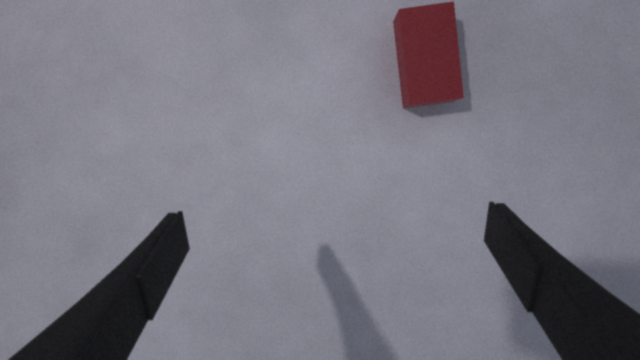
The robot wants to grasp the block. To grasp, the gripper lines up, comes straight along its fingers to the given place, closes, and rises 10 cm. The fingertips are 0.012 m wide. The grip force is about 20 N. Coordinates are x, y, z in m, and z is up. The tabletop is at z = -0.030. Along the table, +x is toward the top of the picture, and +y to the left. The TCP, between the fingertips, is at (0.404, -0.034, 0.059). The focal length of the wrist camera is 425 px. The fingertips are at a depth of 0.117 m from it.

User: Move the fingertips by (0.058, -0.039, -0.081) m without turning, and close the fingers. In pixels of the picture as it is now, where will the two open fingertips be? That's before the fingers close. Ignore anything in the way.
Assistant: (330, 69) and (513, 61)

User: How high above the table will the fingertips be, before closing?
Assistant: 0.008 m

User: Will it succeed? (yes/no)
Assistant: yes
